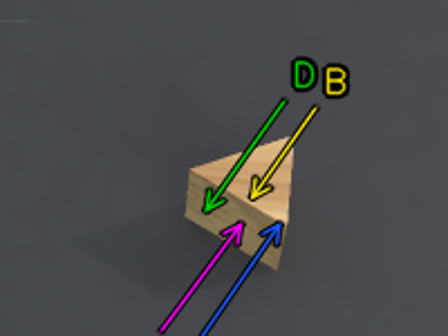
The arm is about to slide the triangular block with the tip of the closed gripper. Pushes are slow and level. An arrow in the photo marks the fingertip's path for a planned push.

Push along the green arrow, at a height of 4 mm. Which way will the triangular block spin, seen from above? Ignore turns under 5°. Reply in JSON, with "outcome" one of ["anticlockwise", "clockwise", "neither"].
{"outcome": "anticlockwise"}
